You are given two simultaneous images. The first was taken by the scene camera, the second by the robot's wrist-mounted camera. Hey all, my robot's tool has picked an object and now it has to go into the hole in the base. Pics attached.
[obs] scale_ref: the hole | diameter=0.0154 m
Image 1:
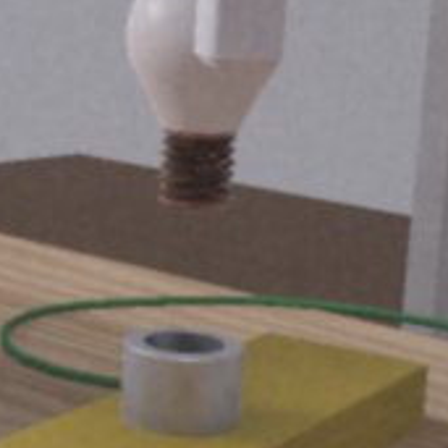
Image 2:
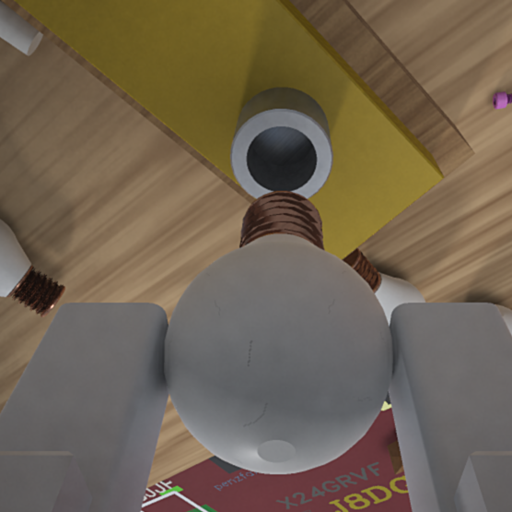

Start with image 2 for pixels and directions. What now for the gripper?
It's lined up and straight, so slide it straight in.
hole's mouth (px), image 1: (184, 342)
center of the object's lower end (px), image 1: (194, 203)
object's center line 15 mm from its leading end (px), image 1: (199, 122)
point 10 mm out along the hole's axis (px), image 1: (187, 291)
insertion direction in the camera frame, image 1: [-0.02, 0.98, 0.21]
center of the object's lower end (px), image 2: (282, 224)
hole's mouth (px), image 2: (281, 160)
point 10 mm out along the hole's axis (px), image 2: (281, 181)
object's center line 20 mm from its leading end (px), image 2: (280, 297)
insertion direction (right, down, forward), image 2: [0.00, -0.60, 0.80]
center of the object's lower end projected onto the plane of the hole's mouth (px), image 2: (284, 159)
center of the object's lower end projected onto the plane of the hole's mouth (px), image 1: (186, 343)
